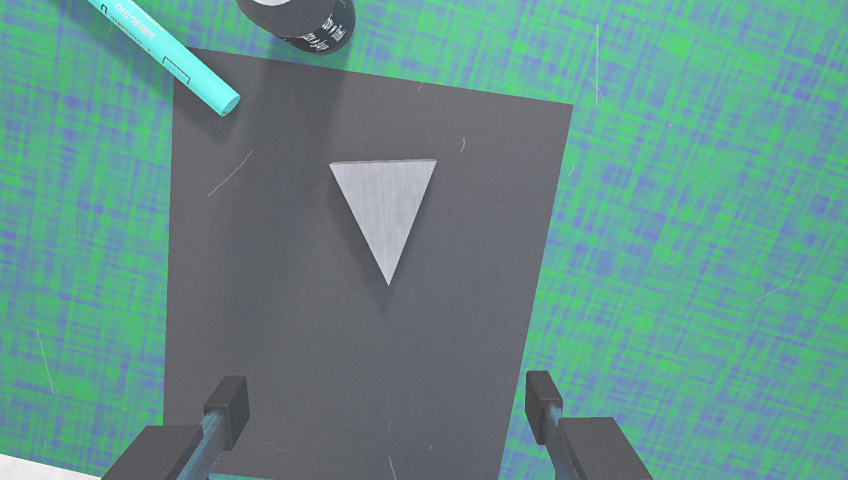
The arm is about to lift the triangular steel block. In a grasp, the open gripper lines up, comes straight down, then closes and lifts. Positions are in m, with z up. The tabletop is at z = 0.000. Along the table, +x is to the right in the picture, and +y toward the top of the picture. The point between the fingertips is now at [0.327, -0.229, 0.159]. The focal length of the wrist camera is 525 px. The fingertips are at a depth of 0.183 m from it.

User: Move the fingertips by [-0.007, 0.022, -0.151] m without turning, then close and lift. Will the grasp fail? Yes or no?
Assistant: No

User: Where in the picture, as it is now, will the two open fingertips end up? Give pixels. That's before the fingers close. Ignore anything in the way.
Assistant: [308, 236] and [464, 234]

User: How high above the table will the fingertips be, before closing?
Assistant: 0.008 m

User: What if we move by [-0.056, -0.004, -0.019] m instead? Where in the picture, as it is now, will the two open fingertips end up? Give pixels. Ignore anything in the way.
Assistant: [117, 380] and [370, 376]

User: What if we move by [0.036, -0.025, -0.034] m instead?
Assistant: [364, 408] and [590, 403]

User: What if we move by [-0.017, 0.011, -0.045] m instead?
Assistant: [237, 319] and [463, 316]

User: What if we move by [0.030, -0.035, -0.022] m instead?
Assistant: [345, 445] and [582, 441]

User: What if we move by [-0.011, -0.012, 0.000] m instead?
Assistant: [220, 427] and [493, 422]
